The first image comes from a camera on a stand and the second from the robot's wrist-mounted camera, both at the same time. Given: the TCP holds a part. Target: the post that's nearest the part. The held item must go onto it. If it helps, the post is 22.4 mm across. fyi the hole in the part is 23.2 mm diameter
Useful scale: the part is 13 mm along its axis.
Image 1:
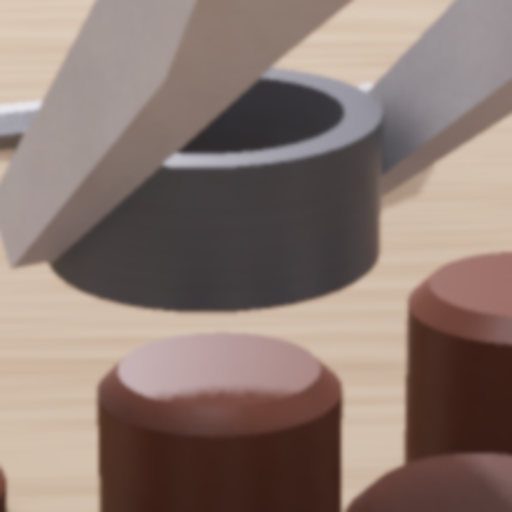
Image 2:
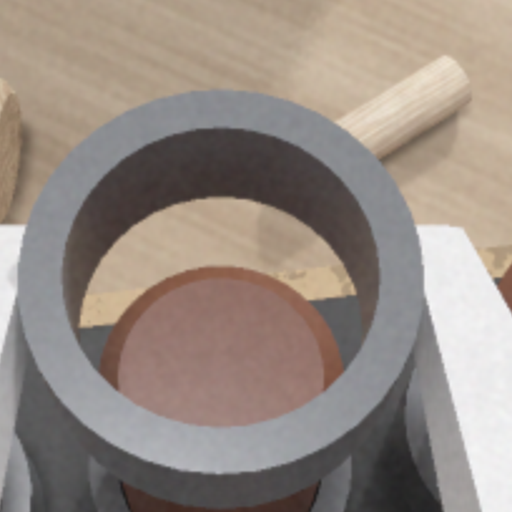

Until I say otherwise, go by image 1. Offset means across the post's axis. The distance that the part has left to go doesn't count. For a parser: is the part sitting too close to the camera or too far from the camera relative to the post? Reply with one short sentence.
It is too far from the camera.
